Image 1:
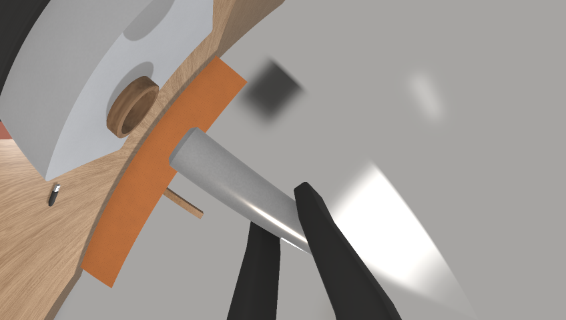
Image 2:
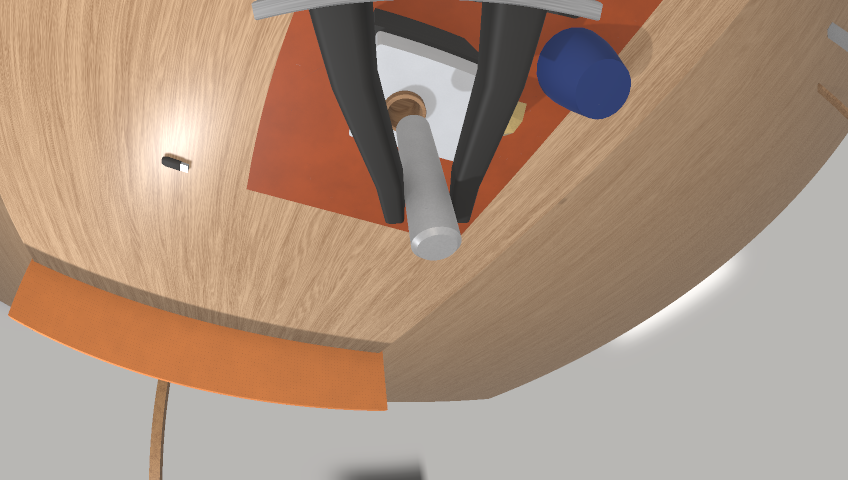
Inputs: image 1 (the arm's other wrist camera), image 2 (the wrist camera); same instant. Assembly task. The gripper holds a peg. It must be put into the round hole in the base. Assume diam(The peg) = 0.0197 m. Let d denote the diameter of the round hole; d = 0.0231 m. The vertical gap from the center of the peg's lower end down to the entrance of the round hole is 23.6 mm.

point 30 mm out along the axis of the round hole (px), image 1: [190, 153]
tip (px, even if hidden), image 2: [412, 127]
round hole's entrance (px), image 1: [138, 112]
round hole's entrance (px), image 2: [404, 114]

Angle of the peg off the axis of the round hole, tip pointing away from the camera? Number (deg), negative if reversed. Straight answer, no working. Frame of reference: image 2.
0

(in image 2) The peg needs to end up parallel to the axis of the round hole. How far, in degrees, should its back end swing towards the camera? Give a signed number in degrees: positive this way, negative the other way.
0
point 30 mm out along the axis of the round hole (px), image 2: [409, 138]

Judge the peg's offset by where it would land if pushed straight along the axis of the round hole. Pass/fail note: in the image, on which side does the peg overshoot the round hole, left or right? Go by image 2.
Right
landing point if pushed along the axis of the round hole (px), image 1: [138, 109]
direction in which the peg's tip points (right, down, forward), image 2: [-0.13, -0.76, 0.63]
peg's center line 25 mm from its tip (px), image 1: [226, 178]
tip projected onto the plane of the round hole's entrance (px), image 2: [408, 110]

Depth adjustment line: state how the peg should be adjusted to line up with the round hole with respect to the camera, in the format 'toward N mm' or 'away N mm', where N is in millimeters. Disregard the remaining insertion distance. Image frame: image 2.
away 2.5 mm

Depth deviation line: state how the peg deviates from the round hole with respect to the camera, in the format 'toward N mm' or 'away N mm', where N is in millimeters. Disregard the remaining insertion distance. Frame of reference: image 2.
toward 2.5 mm
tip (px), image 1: [179, 143]

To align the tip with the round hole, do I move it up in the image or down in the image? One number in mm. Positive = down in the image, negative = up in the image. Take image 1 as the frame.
0.7

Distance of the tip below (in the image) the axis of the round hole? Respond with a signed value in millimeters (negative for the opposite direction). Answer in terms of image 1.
-0.7
